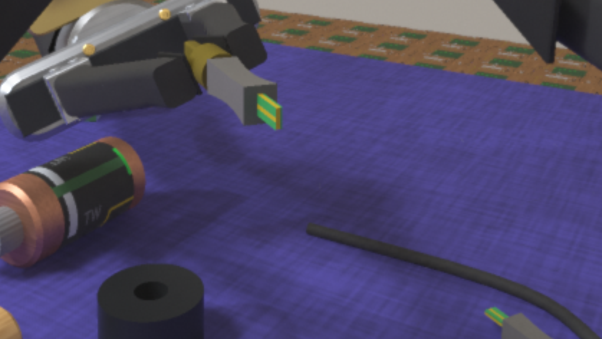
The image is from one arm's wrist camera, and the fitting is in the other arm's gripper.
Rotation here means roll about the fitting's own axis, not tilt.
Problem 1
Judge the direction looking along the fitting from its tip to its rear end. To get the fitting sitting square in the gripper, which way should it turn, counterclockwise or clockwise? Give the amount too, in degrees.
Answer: 21 degrees counterclockwise
